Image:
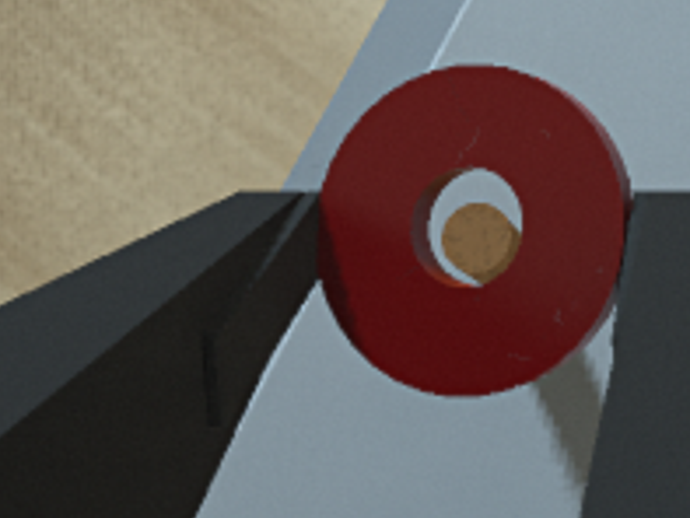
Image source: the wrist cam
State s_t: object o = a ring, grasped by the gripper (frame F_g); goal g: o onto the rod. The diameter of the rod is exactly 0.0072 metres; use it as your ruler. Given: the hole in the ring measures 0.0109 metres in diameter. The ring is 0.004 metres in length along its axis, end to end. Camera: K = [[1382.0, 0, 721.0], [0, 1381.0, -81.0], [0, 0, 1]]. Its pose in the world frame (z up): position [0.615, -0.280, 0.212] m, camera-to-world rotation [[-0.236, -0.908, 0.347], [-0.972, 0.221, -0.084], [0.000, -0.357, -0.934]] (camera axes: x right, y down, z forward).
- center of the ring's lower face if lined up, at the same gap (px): (457,221)

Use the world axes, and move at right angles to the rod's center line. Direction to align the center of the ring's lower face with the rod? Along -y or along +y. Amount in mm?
2 mm +y
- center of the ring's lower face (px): (482,226)
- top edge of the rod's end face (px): (478,202)

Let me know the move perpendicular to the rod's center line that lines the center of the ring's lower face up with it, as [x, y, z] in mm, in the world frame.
[1.1, 2.3, 0.0]
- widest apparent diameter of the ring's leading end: 324 px
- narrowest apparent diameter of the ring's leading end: 297 px

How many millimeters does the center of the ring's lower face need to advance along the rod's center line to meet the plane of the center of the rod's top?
Unclear when looking along the axis: probably 0 to 14 mm. A side view would settle it.

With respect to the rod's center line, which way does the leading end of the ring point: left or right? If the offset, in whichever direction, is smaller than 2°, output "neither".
right

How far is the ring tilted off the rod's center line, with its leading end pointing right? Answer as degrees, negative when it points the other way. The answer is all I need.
+11
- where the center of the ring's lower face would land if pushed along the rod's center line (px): (499,242)
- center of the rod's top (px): (476,237)

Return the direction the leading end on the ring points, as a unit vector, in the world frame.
[0.09, -0.21, -0.97]

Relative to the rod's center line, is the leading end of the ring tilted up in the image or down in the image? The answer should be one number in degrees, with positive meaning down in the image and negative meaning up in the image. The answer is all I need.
-8
